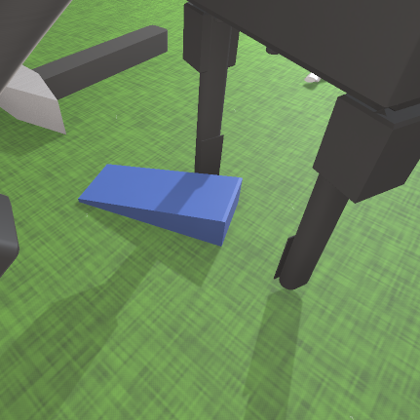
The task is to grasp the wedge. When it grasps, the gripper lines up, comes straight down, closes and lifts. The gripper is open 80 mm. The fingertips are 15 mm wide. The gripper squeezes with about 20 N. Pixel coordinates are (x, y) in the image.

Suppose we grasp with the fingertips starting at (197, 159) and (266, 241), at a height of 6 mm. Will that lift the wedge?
No.
